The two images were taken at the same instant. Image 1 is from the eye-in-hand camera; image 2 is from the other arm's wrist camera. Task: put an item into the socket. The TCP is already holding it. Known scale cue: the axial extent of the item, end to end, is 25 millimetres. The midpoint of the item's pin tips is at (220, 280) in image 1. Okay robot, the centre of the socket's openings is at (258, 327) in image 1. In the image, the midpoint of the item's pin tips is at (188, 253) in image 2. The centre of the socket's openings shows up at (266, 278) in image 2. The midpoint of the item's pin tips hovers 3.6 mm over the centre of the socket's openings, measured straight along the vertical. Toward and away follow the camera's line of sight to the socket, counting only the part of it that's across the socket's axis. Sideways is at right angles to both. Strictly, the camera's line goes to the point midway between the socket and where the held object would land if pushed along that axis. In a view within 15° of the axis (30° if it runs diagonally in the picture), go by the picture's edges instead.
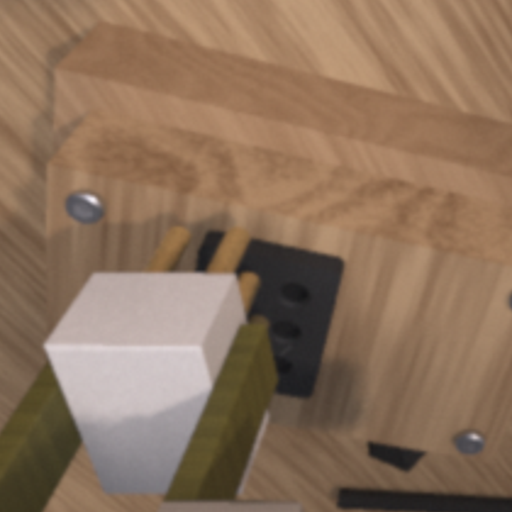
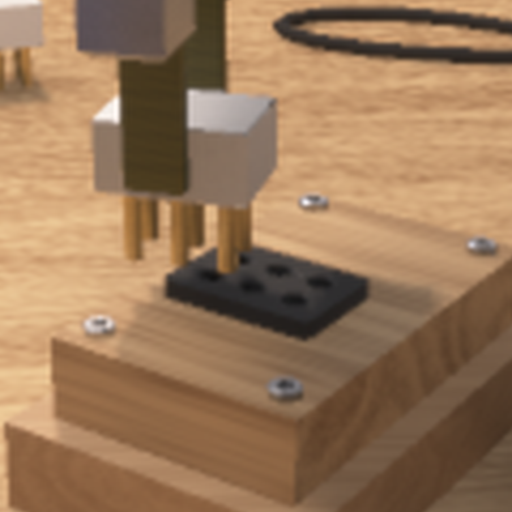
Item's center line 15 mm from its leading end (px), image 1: (180, 361)
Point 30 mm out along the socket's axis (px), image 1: (194, 507)
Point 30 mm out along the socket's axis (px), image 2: (272, 102)
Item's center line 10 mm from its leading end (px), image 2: (187, 196)
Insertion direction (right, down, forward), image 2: [-0.01, 0.88, 0.47]
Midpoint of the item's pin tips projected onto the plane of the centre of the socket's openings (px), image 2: (188, 273)
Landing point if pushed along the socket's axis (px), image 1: (227, 263)
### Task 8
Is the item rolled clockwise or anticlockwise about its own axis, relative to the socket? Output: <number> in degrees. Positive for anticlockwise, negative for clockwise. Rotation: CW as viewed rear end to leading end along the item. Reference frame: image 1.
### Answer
+17
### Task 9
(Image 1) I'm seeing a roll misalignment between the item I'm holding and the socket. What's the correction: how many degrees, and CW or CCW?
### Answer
17° CW
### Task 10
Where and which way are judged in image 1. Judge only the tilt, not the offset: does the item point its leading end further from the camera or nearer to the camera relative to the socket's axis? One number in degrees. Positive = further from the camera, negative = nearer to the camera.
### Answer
0
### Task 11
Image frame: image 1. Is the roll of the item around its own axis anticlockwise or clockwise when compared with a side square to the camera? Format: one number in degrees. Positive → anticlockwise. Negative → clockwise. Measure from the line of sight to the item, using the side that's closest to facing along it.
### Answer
+30
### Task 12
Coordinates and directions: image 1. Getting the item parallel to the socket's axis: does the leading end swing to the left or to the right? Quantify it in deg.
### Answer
2° left
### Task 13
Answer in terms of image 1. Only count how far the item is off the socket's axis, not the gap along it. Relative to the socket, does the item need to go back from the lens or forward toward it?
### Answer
Back from the lens, 10.5 mm.
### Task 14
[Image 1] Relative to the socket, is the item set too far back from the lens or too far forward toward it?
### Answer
Too far forward toward the lens, 10.5 mm.
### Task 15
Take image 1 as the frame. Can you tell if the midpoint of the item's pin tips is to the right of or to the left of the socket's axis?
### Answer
Left
